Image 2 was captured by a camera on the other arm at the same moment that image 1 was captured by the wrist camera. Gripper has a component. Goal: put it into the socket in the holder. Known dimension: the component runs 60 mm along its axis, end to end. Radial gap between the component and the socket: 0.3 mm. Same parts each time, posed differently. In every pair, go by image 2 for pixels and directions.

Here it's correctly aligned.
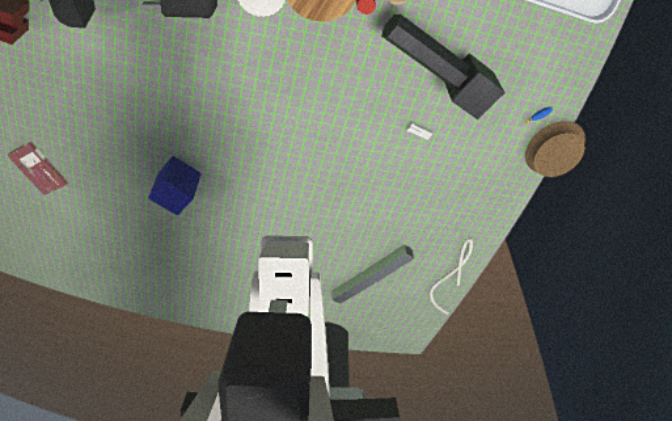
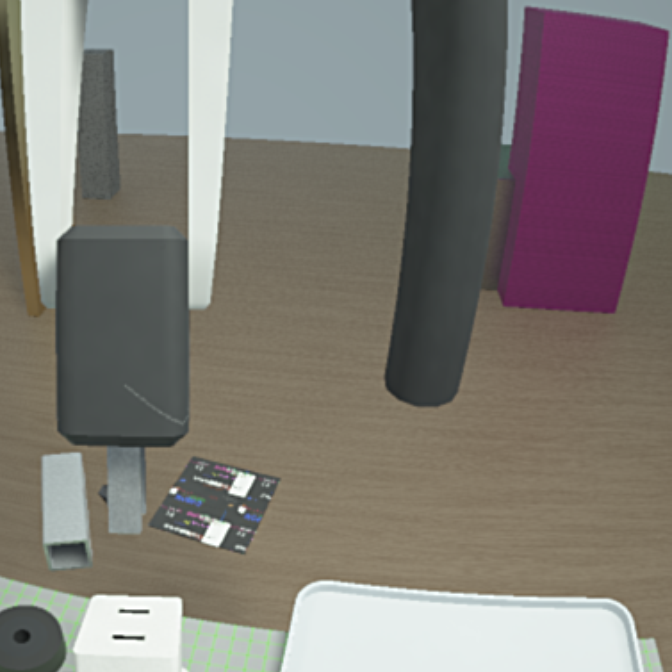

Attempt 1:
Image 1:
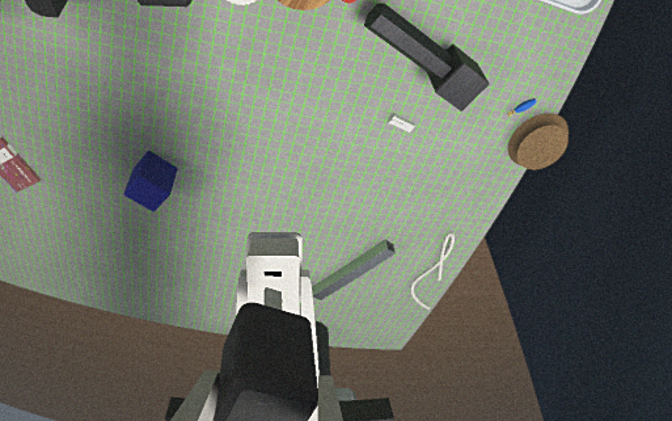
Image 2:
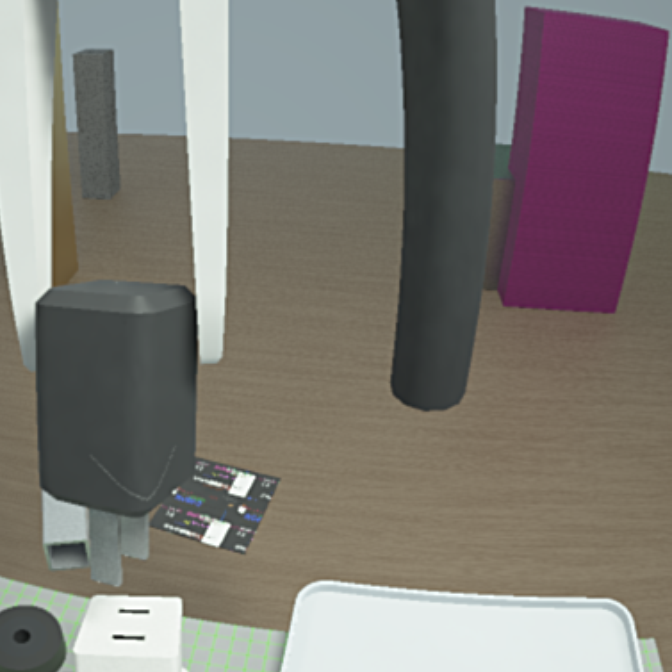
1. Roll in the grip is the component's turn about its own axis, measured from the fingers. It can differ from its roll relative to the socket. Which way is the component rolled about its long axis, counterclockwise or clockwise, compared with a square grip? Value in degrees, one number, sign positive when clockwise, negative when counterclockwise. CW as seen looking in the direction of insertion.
21.6

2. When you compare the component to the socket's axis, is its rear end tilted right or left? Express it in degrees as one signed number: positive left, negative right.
-0.5

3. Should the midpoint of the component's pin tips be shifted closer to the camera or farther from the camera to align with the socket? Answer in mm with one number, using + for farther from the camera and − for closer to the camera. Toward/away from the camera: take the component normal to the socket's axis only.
-0.4
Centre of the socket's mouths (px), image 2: (131, 624)
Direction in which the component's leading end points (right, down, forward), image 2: [-0.02, 1.00, 0.04]
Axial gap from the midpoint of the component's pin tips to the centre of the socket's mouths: 13.3 mm

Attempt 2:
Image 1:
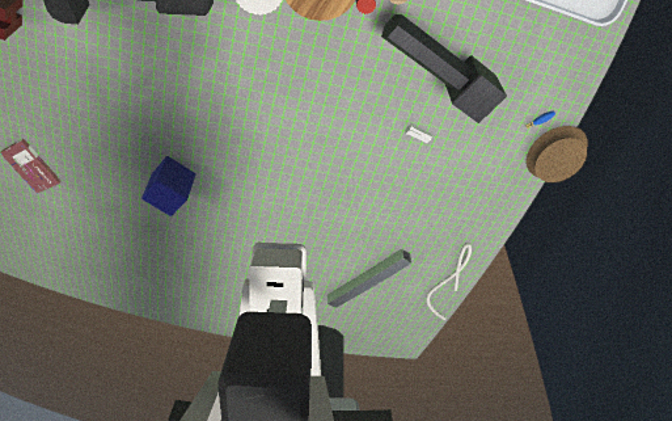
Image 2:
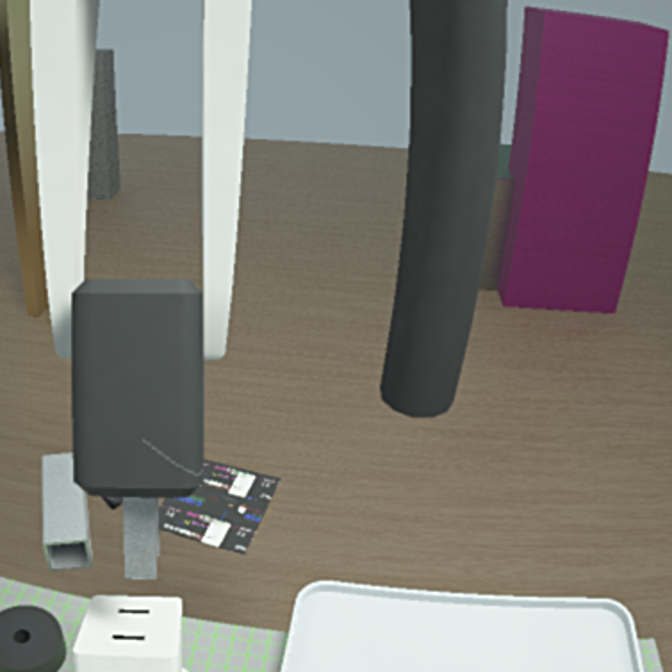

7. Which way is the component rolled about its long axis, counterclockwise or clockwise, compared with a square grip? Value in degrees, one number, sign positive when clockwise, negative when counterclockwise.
0.0

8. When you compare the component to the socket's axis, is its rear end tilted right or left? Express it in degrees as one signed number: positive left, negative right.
0.0

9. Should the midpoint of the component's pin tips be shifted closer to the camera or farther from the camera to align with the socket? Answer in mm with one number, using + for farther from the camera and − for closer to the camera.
0.4
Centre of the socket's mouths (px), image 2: (131, 624)
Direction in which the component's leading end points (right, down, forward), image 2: [0.00, 1.00, -0.08]
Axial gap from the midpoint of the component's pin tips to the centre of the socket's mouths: 14.2 mm

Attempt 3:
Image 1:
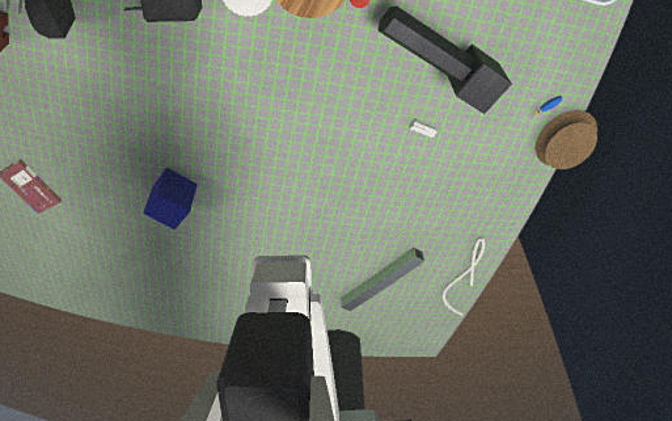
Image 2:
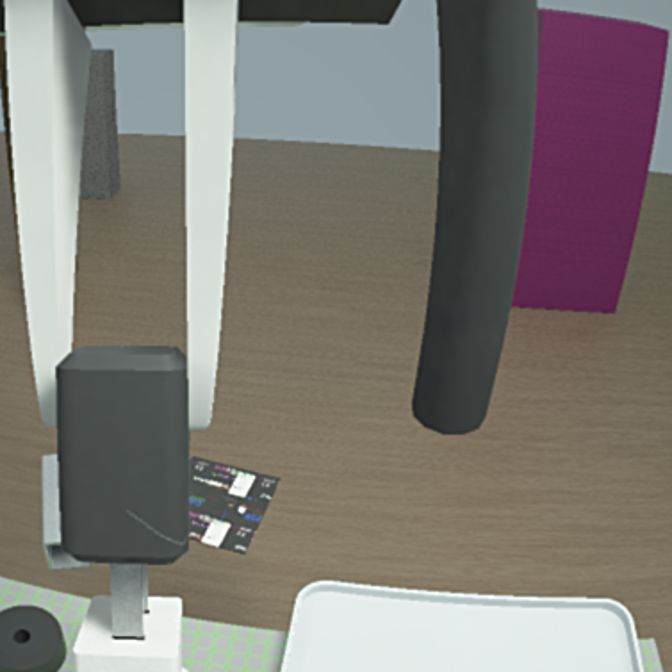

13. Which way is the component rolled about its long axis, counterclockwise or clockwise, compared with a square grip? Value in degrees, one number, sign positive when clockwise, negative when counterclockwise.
-2.9

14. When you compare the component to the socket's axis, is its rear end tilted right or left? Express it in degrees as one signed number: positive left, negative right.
0.1

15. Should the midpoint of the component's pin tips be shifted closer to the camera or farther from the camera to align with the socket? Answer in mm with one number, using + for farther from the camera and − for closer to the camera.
0.0
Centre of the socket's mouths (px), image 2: (131, 624)
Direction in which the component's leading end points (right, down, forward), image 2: [0.00, 1.00, -0.08]
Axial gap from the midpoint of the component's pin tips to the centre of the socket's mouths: 0.3 mm
